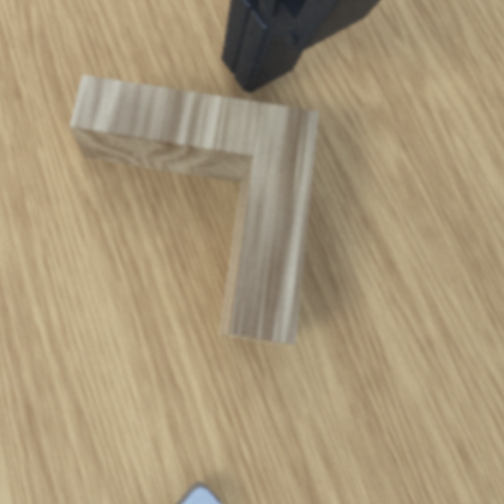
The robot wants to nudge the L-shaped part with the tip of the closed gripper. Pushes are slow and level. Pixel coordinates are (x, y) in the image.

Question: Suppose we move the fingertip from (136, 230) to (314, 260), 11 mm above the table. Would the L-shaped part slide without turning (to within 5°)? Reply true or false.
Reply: false
